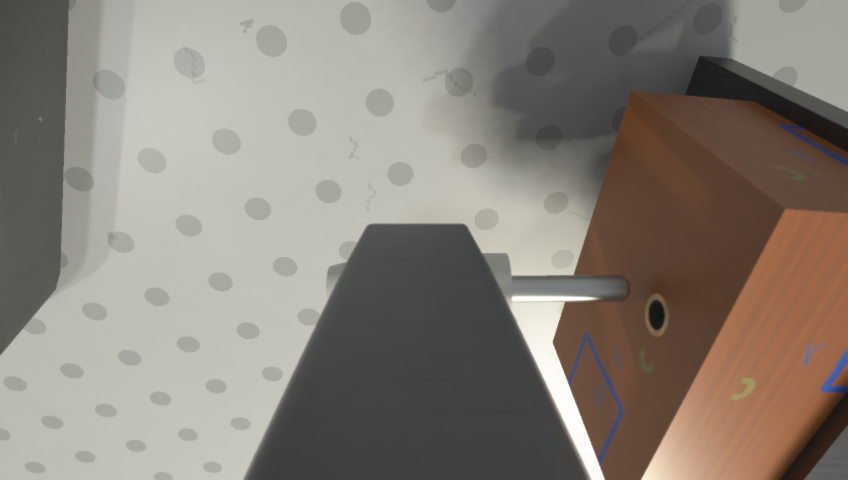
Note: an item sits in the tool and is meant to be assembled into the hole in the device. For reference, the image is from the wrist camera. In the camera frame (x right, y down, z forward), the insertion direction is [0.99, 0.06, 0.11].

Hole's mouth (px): (656, 315)
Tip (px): (626, 288)
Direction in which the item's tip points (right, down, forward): [1.00, 0.00, 0.01]
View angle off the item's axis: 69°
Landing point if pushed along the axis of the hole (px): (640, 289)
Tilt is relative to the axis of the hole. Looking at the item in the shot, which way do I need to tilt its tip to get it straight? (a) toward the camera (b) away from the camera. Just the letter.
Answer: b
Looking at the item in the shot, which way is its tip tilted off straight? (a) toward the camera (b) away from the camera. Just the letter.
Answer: a
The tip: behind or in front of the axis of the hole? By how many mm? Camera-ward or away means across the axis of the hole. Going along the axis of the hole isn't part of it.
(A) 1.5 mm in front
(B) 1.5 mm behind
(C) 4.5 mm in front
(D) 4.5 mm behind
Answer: D
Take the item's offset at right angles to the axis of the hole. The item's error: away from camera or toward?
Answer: Away from the camera.
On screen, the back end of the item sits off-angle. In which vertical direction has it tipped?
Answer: Down
